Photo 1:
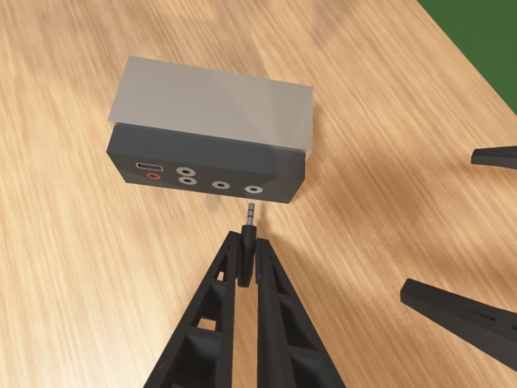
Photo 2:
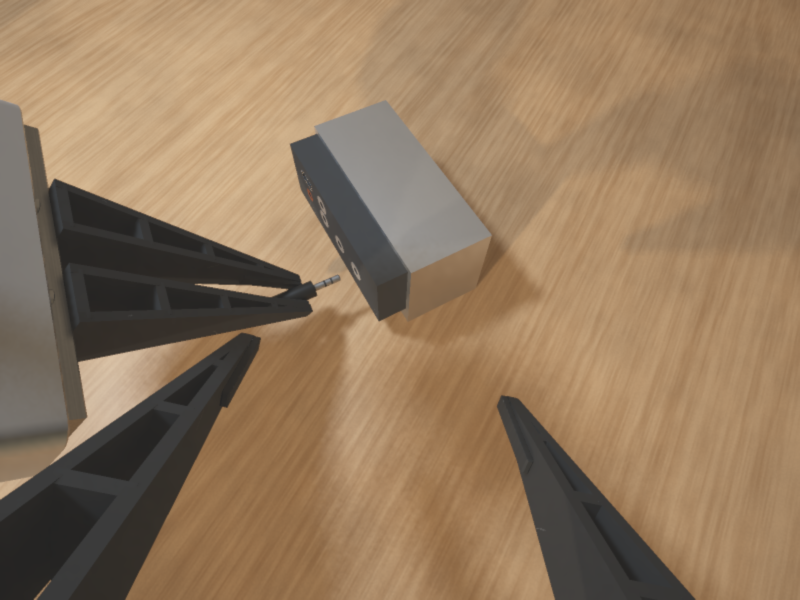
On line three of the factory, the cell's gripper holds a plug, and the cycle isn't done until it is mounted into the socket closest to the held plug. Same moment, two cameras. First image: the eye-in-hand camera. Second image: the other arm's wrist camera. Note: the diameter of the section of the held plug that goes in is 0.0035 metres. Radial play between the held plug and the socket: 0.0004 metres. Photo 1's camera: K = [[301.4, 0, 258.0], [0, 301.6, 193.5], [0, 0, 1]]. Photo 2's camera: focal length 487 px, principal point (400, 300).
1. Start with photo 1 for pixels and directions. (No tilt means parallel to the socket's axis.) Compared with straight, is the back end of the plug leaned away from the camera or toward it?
Toward the camera
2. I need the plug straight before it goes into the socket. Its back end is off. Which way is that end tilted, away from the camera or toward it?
Toward the camera.
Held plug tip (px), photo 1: (251, 203)
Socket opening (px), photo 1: (253, 189)
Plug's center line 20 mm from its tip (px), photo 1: (248, 237)
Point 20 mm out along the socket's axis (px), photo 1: (250, 222)
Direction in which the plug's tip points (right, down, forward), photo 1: [0.09, -0.90, 0.42]
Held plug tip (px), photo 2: (339, 277)
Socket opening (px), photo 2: (355, 271)
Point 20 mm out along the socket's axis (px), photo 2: (319, 287)
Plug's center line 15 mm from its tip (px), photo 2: (311, 289)
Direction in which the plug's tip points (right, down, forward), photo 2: [0.88, -0.40, 0.27]
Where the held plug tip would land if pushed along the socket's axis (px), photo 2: (355, 270)
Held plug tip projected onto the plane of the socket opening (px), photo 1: (253, 189)
